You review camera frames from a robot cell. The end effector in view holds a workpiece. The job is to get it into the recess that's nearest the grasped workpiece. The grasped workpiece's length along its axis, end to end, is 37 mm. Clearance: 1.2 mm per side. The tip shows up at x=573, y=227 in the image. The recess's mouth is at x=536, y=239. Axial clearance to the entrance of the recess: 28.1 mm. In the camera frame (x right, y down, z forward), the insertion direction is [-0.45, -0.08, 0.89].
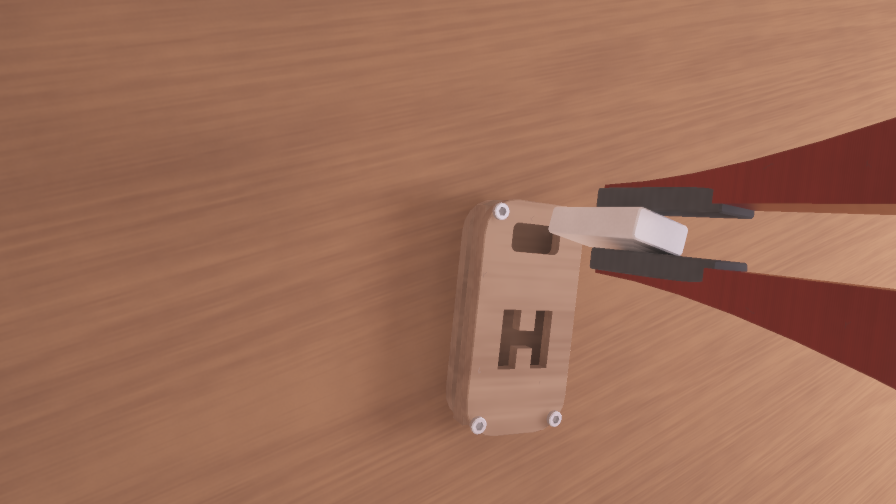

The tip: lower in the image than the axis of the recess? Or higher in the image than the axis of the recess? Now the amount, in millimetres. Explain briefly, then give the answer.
Tip at x=573, y=227, recess at x=536, y=239
Gap along the axis ≈ 28.1 mm
Pushed straight in, it lands at x=525, y=224
Its miss has a component of 13.7 px up in the image
Scale that way ≈ 2.57 px/mm
Offset = 13.7 / 2.57 = 5.3 mm
=> 5.3 mm higher
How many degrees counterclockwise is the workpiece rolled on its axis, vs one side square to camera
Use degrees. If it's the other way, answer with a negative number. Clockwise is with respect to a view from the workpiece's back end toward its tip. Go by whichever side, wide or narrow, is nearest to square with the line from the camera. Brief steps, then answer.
Across its tip, its midline runs from x=570, y=238 to x=576, y=215
Square to the camera, that would run from x=572, y=239 to x=574, y=215
So it's rolled about 14° clockwise
=> -14
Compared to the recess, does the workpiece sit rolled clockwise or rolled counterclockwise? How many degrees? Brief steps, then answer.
Across its tip, its midline runs from x=570, y=238 to x=576, y=215
Matched to the recess, that would run from x=571, y=239 to x=574, y=215
So it's rolled about 11° clockwise
=> 11 degrees clockwise
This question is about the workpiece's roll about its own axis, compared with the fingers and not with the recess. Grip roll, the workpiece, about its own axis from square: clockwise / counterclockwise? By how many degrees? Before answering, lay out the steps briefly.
Across its tip, its midline runs from x=570, y=238 to x=576, y=215
Square in the fingers, that would run from x=571, y=239 to x=574, y=215
So it's rolled about 11° clockwise
=> 11 degrees clockwise
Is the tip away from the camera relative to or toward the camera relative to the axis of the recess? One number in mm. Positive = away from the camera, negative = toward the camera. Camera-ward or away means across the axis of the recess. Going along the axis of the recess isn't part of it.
-6.0
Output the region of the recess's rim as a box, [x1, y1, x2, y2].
[510, 221, 561, 255]
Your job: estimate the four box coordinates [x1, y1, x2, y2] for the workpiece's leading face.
[548, 207, 597, 246]
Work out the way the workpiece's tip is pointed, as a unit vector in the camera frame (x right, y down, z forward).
[-0.45, -0.08, 0.89]
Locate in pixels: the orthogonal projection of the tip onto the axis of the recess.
x=585, y=243
